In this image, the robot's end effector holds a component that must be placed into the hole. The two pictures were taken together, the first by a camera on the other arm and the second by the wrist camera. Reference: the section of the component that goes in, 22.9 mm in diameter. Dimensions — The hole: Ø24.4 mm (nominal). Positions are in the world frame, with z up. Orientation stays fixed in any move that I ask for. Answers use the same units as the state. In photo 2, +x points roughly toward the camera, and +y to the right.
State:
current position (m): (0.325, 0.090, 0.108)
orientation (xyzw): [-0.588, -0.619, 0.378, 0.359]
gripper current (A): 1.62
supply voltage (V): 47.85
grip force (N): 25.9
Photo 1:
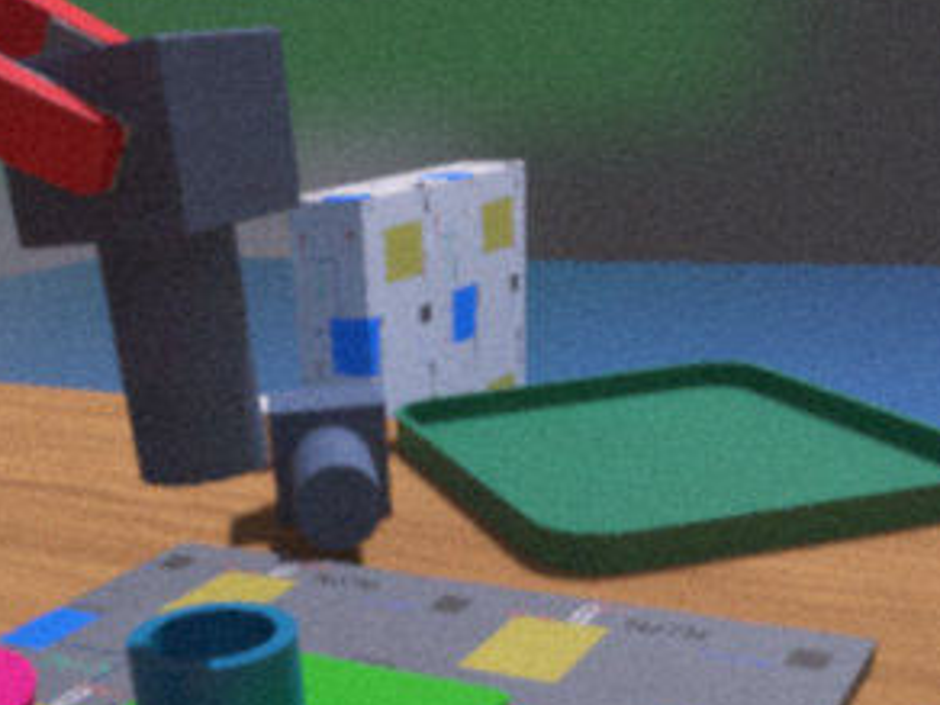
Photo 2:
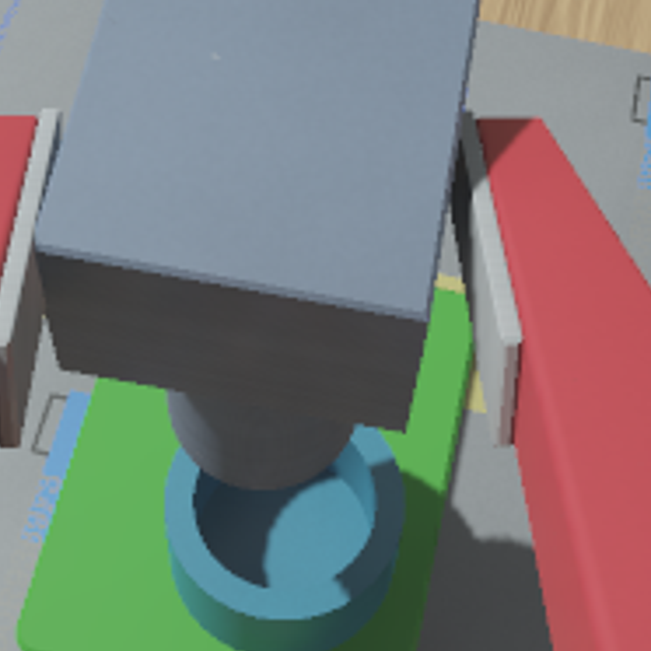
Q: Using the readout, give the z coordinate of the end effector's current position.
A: 0.108 m
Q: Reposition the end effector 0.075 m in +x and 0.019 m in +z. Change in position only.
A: (0.075, 0.000, 0.019)
